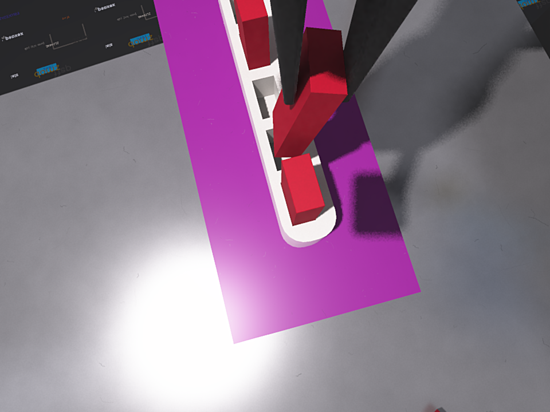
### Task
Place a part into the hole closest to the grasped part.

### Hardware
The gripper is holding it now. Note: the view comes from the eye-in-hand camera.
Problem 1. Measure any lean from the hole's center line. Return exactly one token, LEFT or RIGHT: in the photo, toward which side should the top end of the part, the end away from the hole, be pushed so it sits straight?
LEFT
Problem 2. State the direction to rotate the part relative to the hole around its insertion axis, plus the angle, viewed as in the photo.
counterclockwise, 12°
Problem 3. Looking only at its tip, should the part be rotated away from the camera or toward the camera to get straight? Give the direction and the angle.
Away from the camera, 2°
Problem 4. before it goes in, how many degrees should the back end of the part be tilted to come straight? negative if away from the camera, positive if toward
+2°
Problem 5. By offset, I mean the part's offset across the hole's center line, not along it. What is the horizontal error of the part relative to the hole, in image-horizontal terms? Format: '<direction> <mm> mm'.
right 1.2 mm
